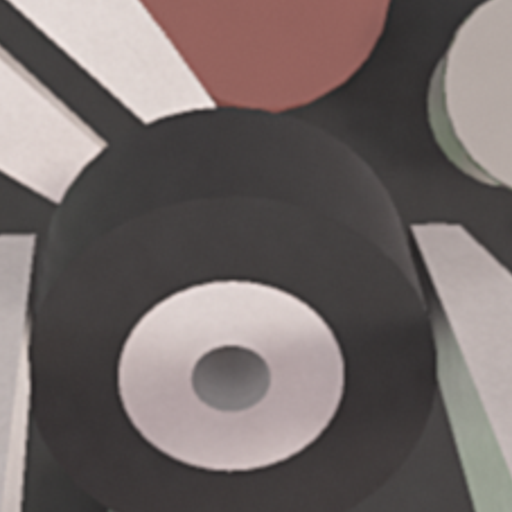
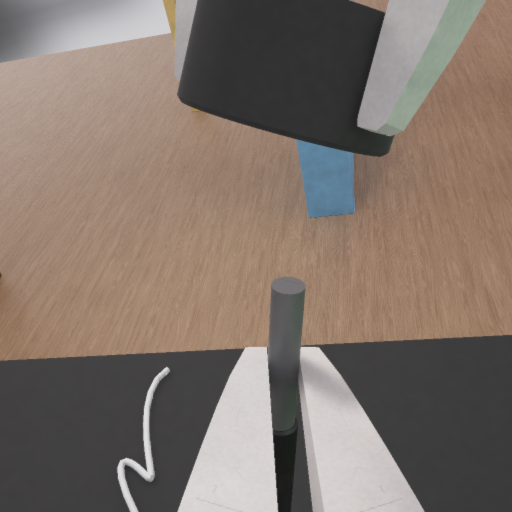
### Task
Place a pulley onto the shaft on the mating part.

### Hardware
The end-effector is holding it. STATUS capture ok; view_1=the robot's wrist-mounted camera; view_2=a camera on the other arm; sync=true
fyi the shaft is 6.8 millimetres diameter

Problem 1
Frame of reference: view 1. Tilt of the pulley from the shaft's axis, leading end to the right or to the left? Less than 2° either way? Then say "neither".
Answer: neither
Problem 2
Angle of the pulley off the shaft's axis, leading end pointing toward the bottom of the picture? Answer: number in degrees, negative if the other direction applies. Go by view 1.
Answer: -18
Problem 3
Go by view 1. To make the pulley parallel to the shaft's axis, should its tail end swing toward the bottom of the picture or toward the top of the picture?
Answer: Up
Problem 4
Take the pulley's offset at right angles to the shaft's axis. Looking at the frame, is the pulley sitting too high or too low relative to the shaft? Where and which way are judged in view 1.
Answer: Too high
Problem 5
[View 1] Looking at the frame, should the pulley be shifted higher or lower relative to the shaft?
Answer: Lower
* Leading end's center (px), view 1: [224, 266]
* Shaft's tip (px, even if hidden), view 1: [205, 232]
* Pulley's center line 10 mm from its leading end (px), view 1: [227, 321]
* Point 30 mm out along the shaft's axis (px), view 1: [215, 292]
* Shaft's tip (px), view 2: [288, 285]
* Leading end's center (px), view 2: [281, 127]
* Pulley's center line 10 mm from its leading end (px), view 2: [298, 67]
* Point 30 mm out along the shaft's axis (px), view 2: [297, 135]
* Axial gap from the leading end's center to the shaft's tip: 32 mm
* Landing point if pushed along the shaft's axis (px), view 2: [273, 289]
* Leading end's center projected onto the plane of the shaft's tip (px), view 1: [212, 206]
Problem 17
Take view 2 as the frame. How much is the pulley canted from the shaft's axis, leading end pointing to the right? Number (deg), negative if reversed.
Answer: -13
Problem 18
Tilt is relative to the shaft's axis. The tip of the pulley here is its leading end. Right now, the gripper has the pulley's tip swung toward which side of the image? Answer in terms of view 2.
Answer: Left
